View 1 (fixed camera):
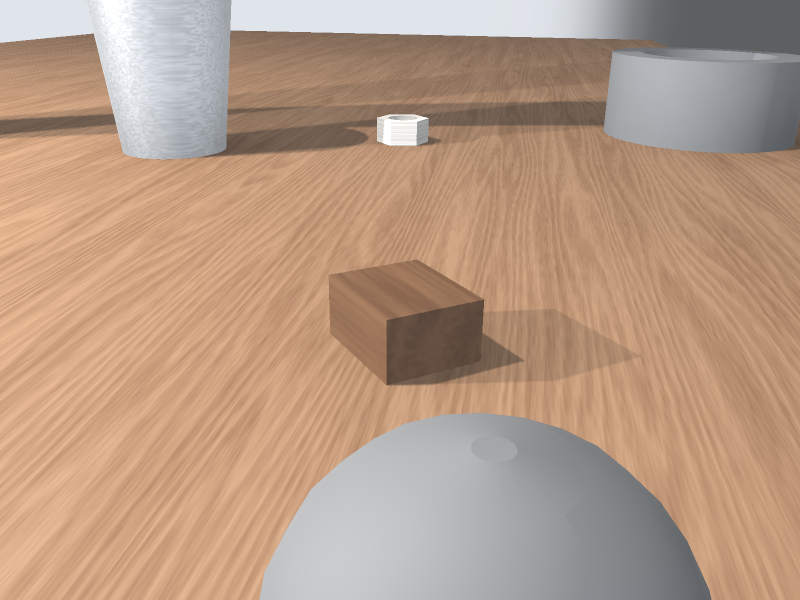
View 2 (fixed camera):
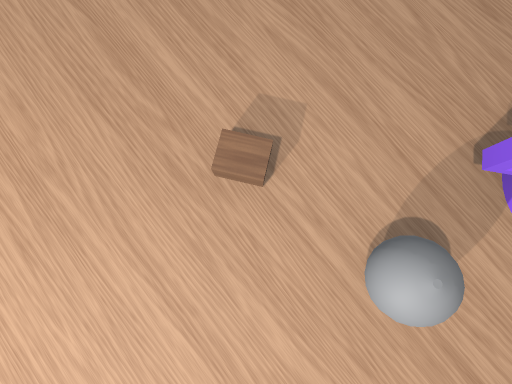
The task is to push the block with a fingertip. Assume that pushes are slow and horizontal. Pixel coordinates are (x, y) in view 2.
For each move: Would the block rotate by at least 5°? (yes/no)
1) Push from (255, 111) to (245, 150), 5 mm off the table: no
